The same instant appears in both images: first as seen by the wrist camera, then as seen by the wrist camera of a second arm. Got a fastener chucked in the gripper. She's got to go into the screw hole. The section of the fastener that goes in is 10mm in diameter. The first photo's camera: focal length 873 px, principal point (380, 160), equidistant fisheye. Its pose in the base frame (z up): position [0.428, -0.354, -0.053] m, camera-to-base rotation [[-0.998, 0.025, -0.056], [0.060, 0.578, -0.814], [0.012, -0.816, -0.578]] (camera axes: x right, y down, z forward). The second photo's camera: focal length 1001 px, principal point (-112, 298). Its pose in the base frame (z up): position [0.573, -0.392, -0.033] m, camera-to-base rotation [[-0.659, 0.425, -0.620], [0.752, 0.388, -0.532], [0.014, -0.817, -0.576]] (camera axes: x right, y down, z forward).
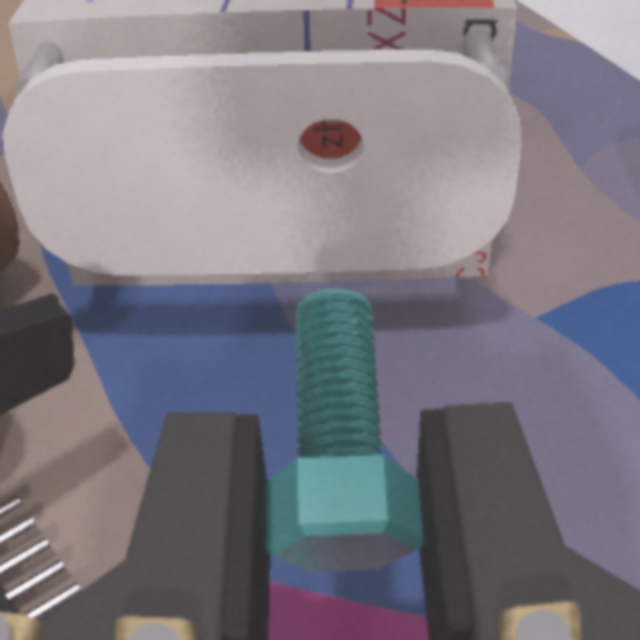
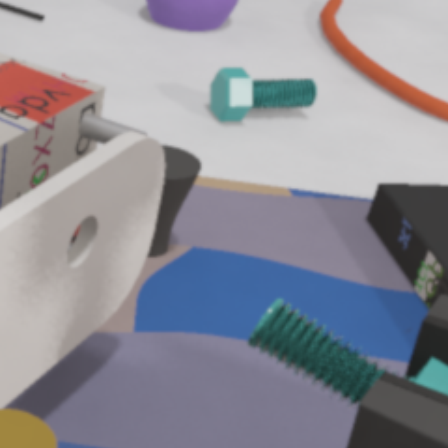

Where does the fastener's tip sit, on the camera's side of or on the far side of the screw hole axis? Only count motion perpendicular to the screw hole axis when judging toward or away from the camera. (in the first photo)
far side
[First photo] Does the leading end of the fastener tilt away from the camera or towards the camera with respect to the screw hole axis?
towards
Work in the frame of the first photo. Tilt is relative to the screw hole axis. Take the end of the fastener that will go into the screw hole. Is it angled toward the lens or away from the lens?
Toward the lens
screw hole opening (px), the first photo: (330, 146)
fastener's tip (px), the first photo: (333, 309)
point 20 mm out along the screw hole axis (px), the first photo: (332, 226)
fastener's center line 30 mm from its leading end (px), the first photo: (343, 532)
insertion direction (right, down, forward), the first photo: [-0.06, -0.58, 0.81]
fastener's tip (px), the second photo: (263, 321)
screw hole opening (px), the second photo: (82, 241)
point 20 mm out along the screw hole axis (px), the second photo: (179, 281)
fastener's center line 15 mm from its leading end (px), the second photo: (345, 371)
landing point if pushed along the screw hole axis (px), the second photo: (81, 244)
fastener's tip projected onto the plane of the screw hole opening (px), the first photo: (329, 149)
